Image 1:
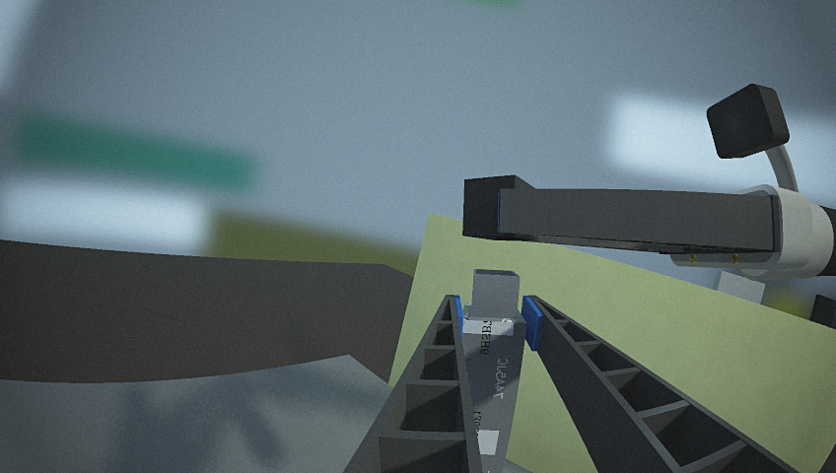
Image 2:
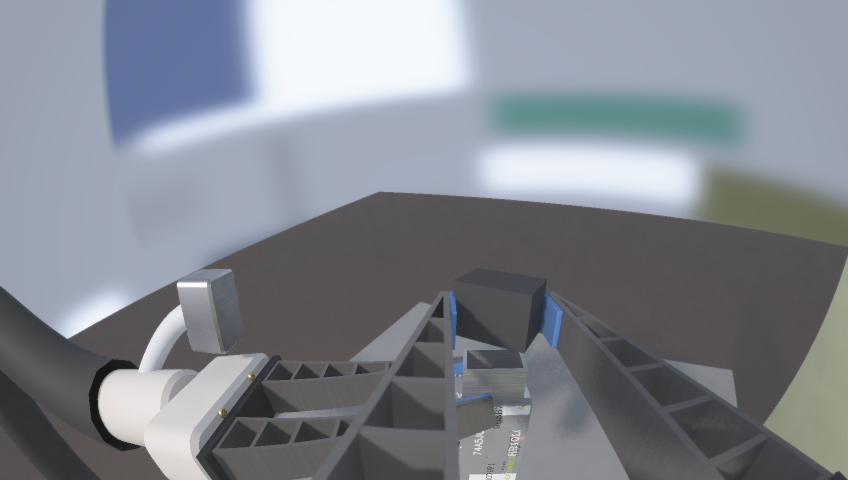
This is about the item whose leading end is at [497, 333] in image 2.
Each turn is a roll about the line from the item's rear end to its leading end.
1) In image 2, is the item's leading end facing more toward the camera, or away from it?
Away

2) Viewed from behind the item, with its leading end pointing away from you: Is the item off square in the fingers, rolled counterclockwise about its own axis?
No

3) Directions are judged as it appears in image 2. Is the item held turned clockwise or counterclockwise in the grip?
Clockwise
